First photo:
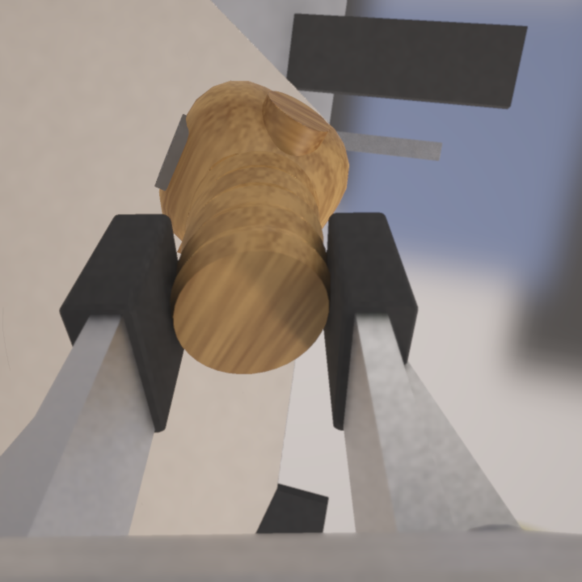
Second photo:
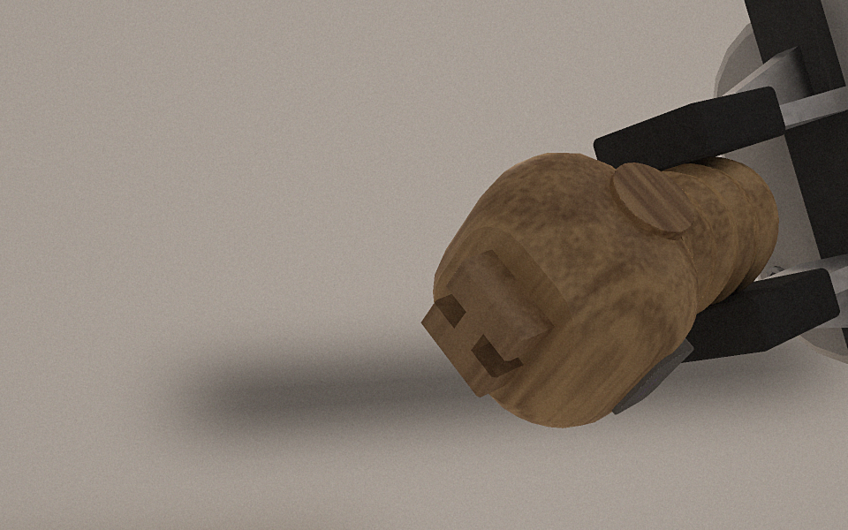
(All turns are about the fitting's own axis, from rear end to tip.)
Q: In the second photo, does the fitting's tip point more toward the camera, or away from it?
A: Toward
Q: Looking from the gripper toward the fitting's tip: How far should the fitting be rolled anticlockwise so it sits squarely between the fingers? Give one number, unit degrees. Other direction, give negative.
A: 29
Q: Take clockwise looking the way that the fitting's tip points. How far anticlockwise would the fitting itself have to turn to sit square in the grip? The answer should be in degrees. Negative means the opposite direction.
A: 29
